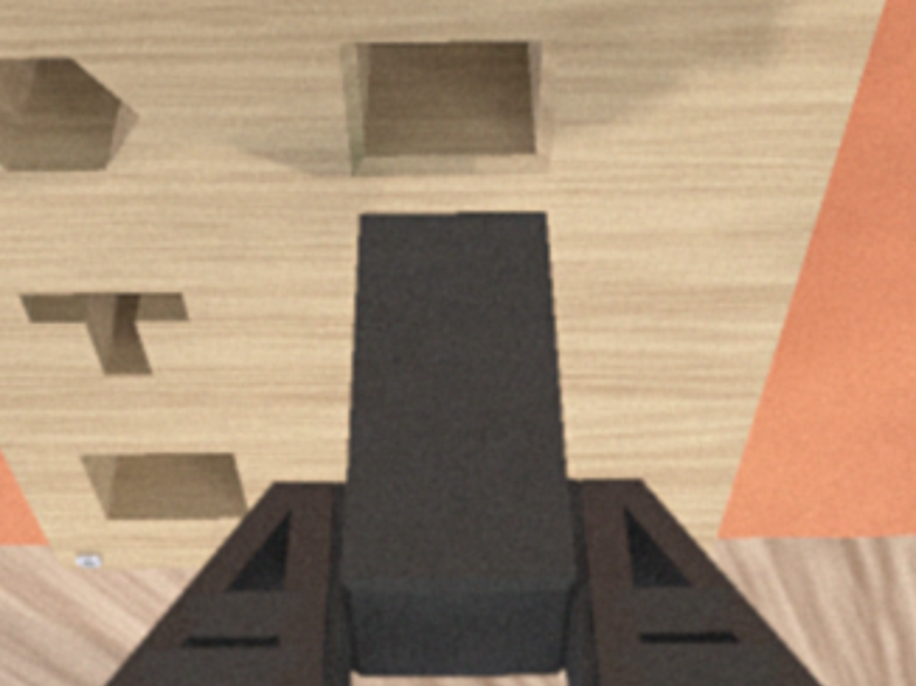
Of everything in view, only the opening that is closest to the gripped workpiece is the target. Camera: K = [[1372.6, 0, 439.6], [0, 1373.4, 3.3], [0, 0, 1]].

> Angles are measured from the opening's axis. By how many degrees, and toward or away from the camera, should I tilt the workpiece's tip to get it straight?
3 degrees, toward the camera.

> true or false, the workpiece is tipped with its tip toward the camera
false

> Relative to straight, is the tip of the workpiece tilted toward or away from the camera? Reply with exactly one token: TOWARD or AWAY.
AWAY

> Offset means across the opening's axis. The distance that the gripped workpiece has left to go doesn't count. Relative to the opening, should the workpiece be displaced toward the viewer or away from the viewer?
Toward the viewer

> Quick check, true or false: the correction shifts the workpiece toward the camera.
True

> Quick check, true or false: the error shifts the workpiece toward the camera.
False
